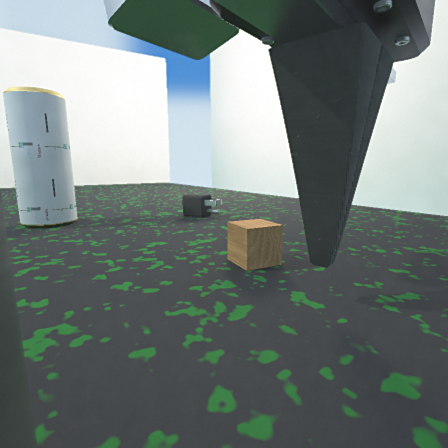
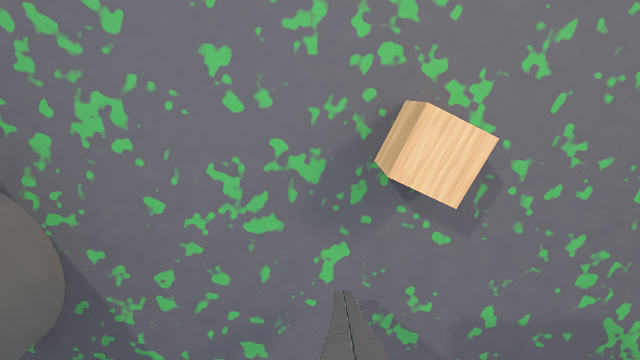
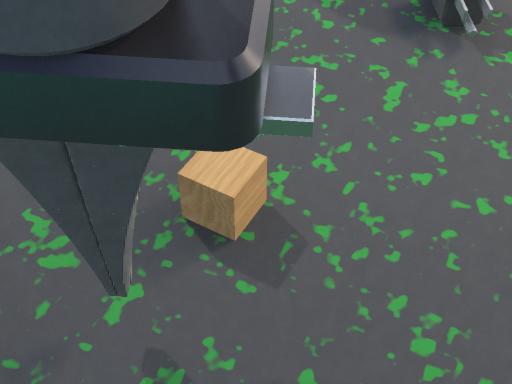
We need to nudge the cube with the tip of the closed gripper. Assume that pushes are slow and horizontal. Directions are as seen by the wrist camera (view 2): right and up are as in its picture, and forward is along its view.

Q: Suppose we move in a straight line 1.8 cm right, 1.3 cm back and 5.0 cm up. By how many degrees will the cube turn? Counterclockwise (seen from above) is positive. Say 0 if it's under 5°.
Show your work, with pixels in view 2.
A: The push goes from [342, 298] to [398, 164].
In view 2, it goes mostly up.
The center of mass is at [429, 150]. Projected to the push's height, it's at [434, 153].
The push's line passes left of the center of mass.
Pushing up, left of the center of mass, turns it clockwise.
Answer: -23

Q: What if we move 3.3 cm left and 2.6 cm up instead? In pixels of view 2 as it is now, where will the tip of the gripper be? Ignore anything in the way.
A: [254, 229]
